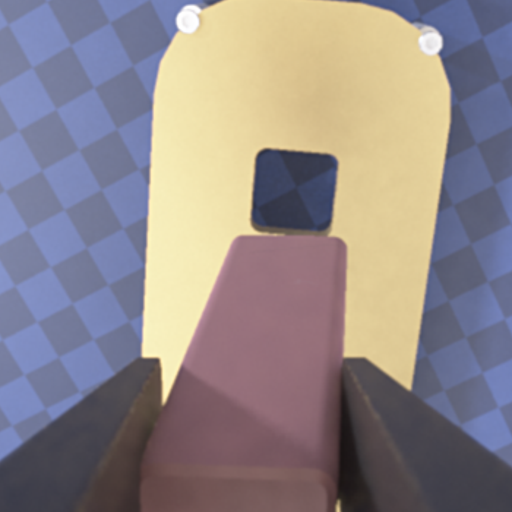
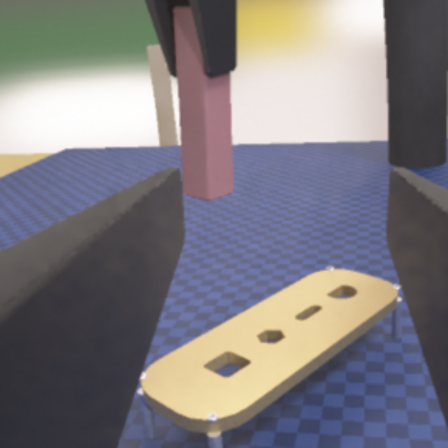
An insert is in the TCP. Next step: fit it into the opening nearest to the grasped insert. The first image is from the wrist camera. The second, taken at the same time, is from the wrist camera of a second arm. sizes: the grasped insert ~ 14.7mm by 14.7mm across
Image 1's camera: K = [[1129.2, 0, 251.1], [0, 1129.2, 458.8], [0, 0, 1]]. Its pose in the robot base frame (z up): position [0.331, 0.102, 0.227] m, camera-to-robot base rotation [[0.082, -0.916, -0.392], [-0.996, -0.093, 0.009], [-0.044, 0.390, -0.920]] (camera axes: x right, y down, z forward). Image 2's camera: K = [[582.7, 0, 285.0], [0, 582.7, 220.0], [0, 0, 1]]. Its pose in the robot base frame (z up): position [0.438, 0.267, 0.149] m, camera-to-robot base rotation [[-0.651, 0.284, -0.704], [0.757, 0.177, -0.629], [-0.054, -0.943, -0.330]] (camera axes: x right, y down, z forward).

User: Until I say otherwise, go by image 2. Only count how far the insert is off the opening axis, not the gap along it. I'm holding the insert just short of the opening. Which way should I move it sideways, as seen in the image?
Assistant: Right.

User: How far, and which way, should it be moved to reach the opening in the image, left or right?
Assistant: 0.7 mm right

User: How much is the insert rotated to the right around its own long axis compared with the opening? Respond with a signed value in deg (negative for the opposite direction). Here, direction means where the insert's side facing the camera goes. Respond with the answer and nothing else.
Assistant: 5

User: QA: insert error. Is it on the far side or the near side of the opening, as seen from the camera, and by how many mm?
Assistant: Near side, 0.7 mm

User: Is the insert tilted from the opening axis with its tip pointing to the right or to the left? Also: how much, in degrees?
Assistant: 3° left
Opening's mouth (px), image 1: [294, 193]
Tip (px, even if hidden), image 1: [288, 291]
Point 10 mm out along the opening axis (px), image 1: [293, 203]
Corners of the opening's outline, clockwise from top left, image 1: [255, 146], [340, 154], [331, 239], [248, 231]
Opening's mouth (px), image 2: [227, 364]
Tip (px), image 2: [208, 194]
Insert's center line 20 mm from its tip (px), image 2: [206, 143]
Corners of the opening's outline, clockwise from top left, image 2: [201, 366], [227, 349], [253, 361], [226, 379]
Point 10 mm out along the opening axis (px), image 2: [225, 343]
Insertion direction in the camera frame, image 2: [0.05, 0.94, 0.33]
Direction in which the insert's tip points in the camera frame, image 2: [-0.01, 0.95, 0.32]
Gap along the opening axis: 77.2 mm
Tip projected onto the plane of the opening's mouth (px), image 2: [225, 365]
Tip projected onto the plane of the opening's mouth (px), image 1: [294, 188]

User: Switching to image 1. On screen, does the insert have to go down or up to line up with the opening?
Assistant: Down

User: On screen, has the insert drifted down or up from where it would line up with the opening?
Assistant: Up

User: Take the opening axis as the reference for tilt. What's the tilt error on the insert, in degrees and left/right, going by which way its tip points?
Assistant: 3° right

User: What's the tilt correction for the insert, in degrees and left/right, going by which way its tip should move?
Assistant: 3° left
